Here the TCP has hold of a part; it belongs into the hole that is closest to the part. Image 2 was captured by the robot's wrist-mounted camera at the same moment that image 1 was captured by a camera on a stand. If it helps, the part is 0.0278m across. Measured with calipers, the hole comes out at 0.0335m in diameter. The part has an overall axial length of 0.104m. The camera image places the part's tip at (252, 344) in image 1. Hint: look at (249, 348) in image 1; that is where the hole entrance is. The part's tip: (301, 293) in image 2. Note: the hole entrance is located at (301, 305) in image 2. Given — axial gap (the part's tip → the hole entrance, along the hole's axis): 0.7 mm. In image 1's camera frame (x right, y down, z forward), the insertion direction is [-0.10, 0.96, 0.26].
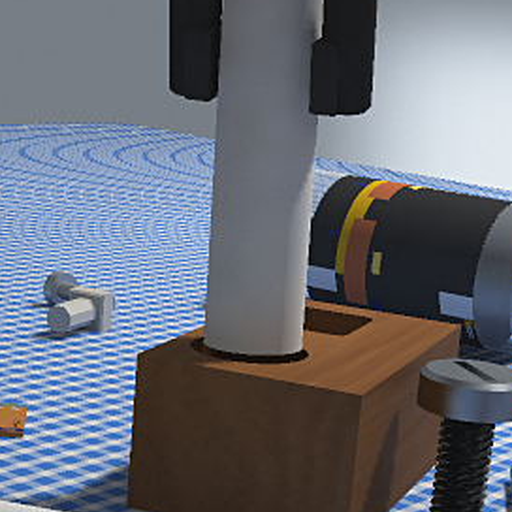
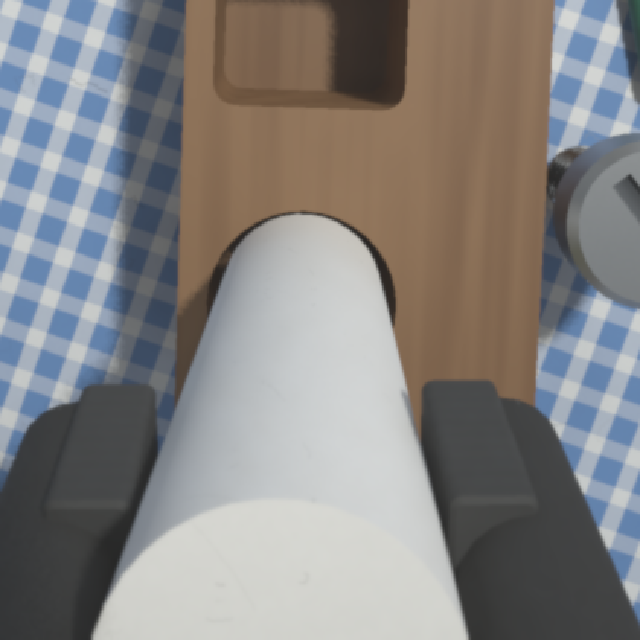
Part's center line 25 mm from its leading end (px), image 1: (258, 257)
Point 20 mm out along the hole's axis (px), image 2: (303, 344)
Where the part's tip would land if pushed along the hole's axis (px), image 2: (301, 291)
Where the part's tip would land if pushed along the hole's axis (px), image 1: (252, 347)

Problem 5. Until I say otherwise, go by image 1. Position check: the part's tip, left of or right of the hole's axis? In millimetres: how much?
0.8 mm right

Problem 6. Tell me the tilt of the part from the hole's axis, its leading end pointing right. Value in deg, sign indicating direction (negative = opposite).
1

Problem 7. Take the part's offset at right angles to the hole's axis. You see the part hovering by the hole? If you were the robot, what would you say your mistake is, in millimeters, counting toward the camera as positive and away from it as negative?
-2.3 mm

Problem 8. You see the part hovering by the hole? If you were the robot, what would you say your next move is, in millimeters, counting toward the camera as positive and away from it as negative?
+2.3 mm

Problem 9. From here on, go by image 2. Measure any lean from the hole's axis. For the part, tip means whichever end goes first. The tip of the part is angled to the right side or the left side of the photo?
It is angled to the right side.
